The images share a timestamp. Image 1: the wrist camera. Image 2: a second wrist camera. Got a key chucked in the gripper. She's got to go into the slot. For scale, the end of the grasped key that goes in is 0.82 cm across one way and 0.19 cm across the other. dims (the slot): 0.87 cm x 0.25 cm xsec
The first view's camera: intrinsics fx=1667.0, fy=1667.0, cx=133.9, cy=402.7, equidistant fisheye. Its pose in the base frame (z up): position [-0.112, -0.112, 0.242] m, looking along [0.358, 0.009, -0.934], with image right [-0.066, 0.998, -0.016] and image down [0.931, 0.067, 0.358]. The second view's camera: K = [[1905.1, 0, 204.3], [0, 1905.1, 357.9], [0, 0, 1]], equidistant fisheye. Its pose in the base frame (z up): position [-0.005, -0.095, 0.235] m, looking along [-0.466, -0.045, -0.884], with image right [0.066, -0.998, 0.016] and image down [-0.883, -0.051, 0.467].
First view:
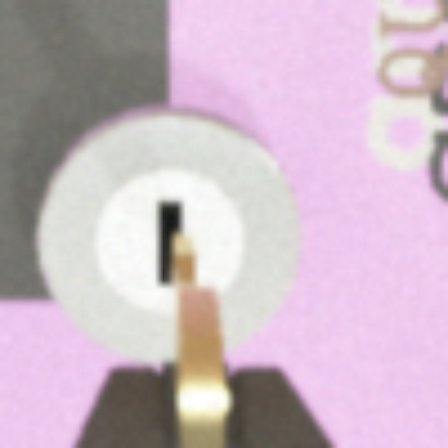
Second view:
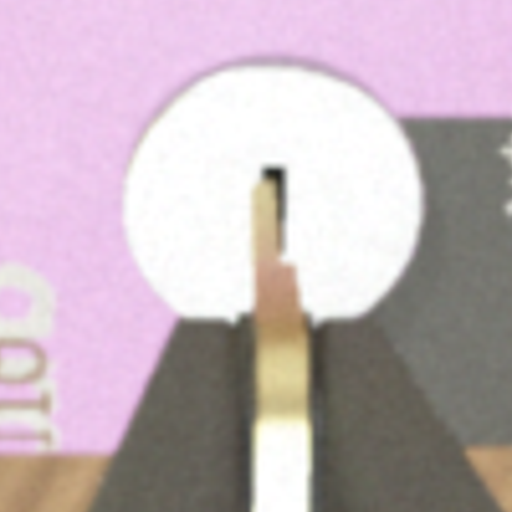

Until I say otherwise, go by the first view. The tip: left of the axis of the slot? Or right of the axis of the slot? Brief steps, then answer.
Tip at (183, 254), slot at (170, 242)
Gap along the axis ≈ 2.4 mm
Pushed straight in, it lands at (182, 247)
Its miss has a component of 12.6 px right
Scale that way ≈ 10.3 px/mm
Offset = 12.6 / 10.3 = 1.2 mm
=> right

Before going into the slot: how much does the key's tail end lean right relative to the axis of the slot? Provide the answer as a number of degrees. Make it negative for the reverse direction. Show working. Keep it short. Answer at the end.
Tip at (183, 254)
30 mm back along its center line: (193, 379)
If it were straight, that would be at (187, 358)
The difference has a component of 5.0 px right
At about 12.66 px/mm, that's 5.0 / 12.66 = 0.4 mm
Its tail end leans asin(0.4 / 30) = 1° that way, so its tip points left
=> 1

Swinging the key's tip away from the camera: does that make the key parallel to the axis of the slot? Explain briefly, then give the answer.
If it were straight, the key would be seen about 16° from end-on
It's seen about 19° from end-on
Its tail end leans 19 - 16 = 3° away from the camera, so its tip points towards the camera
=> yes
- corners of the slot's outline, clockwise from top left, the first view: (157, 198), (183, 199), (182, 285), (156, 285)
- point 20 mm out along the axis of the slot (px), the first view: (171, 304)
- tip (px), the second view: (260, 216)
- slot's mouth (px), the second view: (273, 210)
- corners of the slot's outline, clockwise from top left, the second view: (259, 163), (289, 163), (287, 256), (258, 257)
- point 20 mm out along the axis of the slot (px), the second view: (286, 315)
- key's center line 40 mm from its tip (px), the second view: (276, 428)
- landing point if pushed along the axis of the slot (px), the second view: (259, 205)
